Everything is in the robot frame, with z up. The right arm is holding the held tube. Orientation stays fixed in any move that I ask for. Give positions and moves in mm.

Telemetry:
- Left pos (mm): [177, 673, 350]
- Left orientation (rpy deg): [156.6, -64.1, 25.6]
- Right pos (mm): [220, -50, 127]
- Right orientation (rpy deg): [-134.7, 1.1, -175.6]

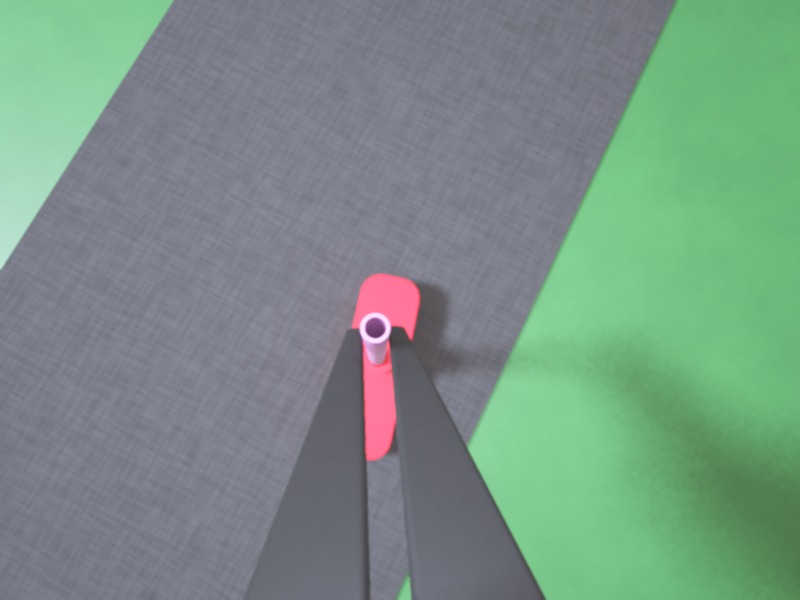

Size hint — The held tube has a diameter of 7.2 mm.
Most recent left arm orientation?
[156.6, -64.1, 25.6]
